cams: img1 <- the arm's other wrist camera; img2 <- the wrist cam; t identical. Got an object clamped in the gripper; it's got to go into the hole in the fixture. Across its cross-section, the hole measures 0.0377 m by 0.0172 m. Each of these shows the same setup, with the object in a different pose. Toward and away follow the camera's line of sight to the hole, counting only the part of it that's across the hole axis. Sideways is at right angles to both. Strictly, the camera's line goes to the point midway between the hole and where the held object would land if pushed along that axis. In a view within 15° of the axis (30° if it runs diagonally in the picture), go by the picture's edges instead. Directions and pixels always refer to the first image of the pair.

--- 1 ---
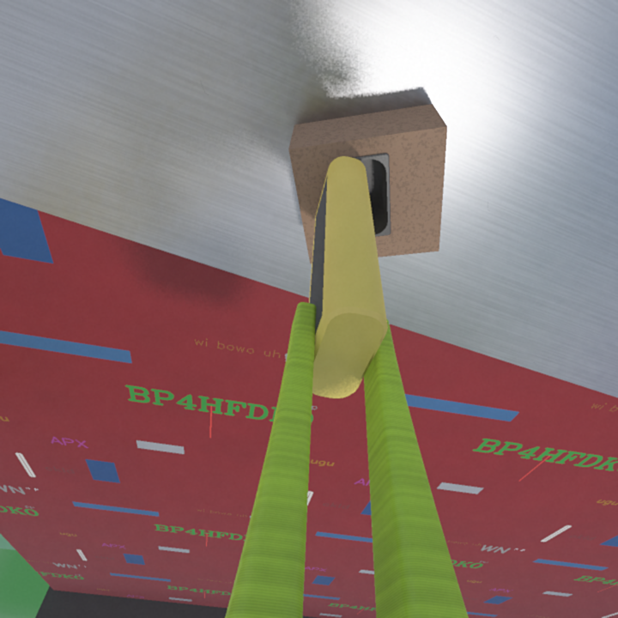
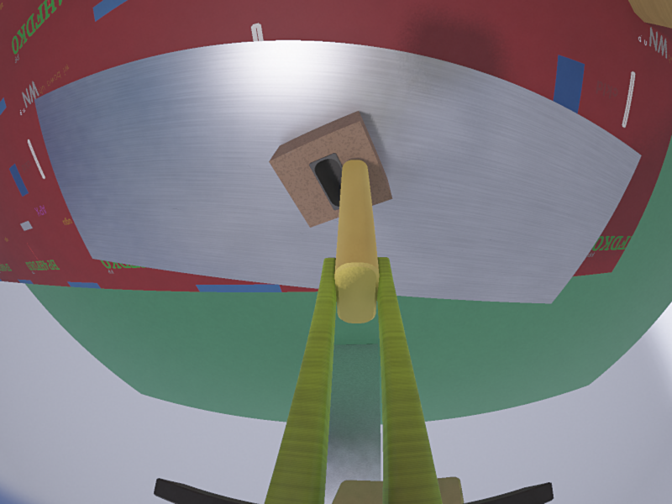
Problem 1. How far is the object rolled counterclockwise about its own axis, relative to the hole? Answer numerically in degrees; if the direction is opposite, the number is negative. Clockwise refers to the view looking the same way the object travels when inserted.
-22

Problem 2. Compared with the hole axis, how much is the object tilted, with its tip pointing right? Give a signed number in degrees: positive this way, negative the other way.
0
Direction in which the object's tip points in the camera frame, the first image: [0.05, -0.67, 0.74]

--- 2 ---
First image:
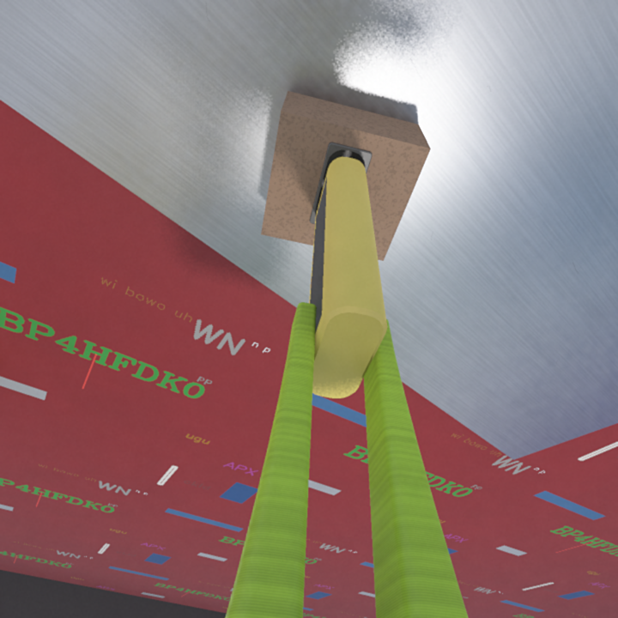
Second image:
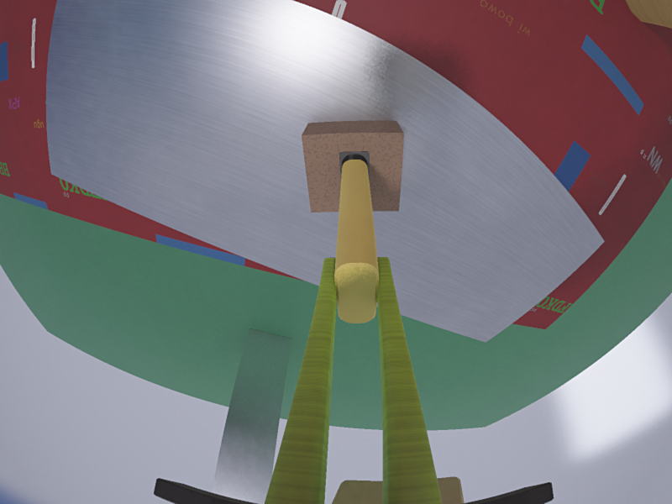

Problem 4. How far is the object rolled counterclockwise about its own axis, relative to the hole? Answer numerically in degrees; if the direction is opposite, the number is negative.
0

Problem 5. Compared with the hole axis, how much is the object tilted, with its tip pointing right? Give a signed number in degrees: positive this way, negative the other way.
0
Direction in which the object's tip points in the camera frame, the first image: [0.05, -0.66, 0.75]

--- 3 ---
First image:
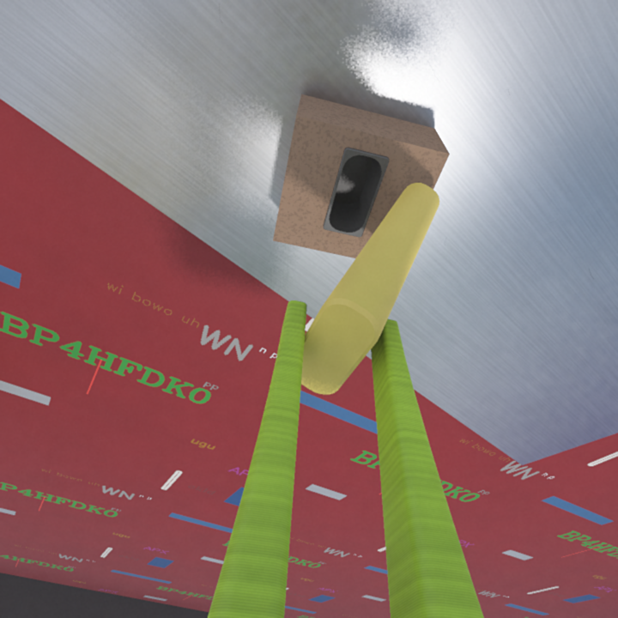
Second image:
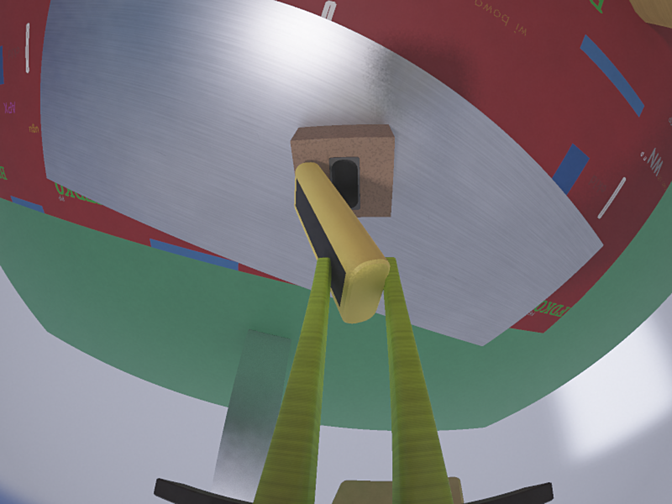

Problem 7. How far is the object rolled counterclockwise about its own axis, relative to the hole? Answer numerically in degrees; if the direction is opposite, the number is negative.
-10

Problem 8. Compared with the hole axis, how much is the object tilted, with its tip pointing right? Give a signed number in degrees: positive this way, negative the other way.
+18
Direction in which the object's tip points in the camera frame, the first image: [0.40, -0.53, 0.74]

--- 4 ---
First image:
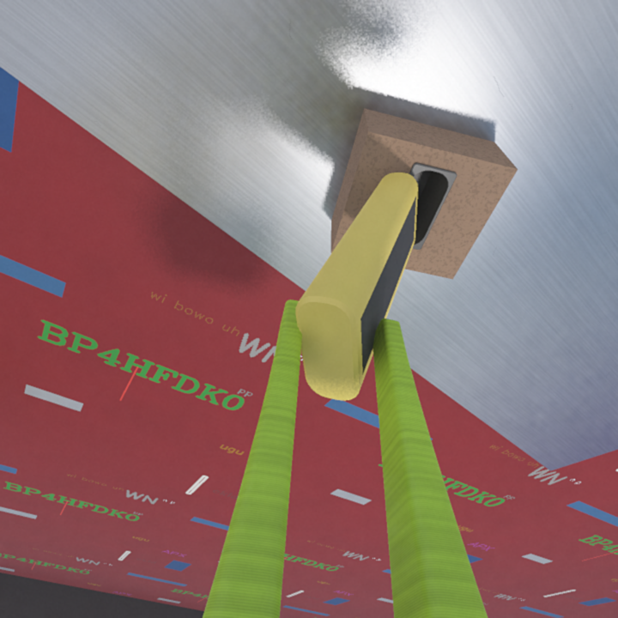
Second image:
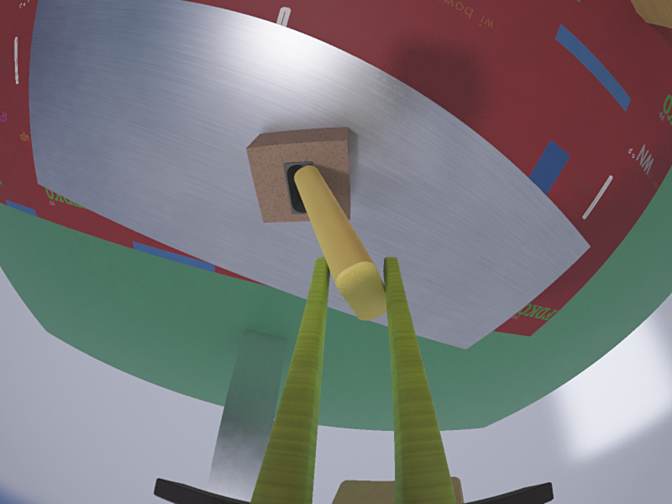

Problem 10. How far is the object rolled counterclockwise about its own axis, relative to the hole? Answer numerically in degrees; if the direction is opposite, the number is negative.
+20

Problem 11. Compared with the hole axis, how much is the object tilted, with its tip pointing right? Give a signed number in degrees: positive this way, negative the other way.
+16
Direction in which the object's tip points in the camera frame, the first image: [0.36, -0.57, 0.73]

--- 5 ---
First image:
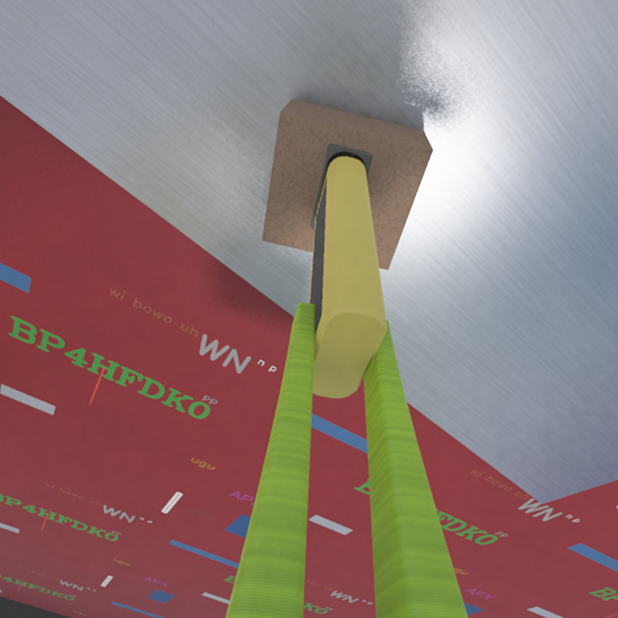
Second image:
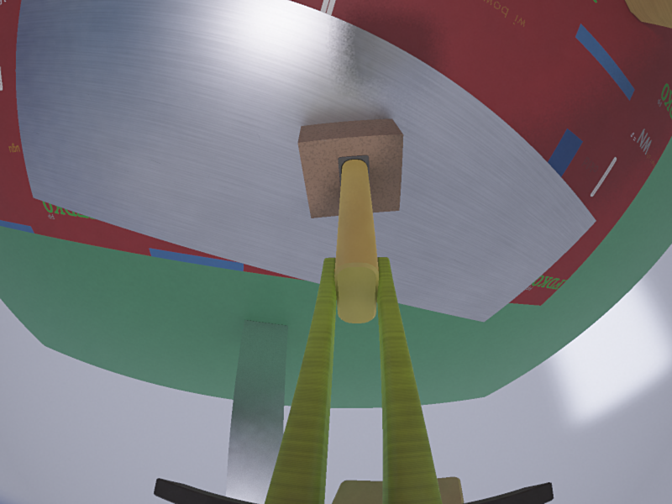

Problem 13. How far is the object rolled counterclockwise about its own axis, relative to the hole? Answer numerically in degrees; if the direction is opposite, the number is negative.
-2

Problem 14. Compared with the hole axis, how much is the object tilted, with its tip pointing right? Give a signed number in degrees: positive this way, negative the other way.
-4
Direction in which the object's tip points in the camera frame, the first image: [0.05, -0.67, 0.74]

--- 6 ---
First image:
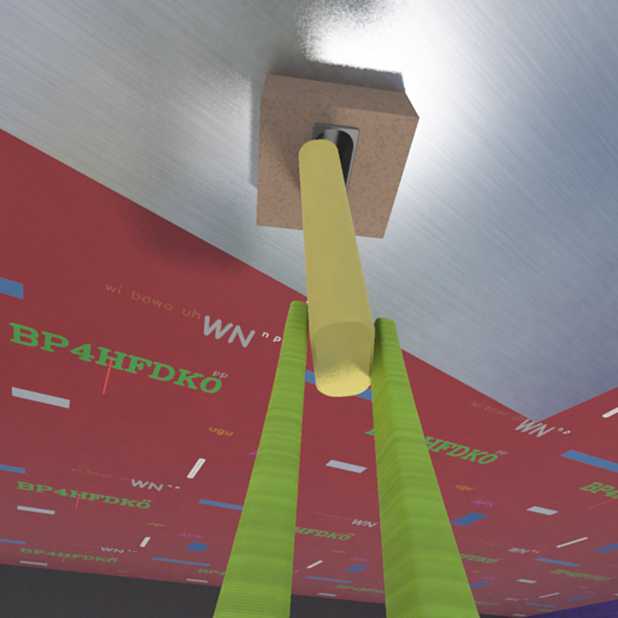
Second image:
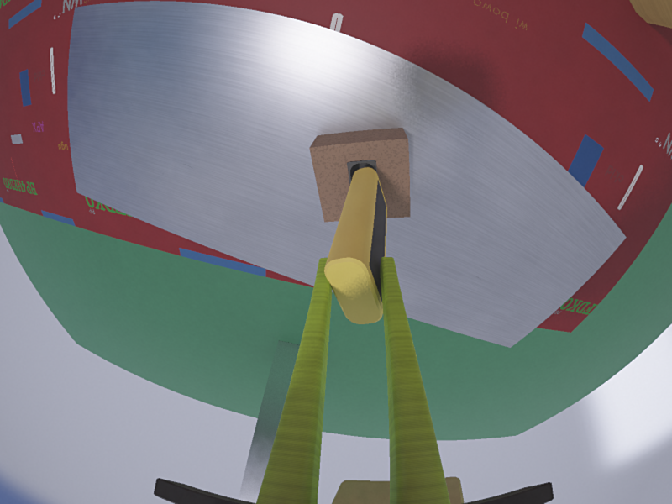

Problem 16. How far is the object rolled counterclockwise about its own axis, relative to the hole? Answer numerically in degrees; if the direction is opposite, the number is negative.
+12

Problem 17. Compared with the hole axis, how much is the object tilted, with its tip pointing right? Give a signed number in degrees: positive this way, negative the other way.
-3
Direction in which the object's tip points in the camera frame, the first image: [-0.05, -0.73, 0.68]
